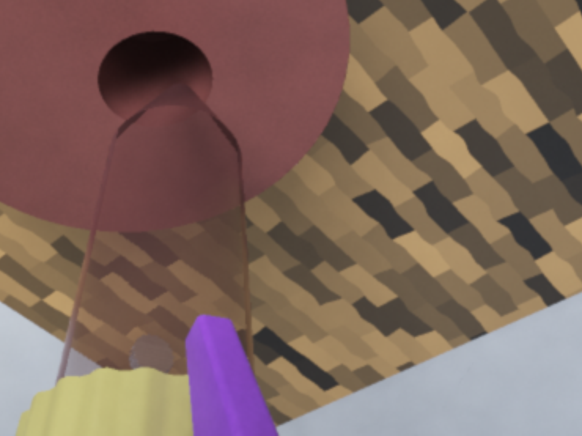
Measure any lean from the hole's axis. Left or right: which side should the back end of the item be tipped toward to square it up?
Right
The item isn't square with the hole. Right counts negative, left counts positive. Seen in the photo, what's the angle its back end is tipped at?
5°
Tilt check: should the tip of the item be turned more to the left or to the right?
left
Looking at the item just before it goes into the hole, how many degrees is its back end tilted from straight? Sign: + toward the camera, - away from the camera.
+2°
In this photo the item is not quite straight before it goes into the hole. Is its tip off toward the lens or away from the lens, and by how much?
Away from the lens, 2°
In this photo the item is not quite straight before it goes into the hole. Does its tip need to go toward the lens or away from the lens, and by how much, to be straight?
Toward the lens, 2°
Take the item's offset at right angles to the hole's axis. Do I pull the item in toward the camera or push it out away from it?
Pull it in toward the camera, 1.0 mm.
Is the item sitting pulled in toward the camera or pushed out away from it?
Pushed out away from the camera, 1.0 mm.
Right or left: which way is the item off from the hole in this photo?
It's off to the right.
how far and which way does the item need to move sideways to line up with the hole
6.1 mm left
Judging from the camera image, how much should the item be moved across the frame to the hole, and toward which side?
6.1 mm toward the left
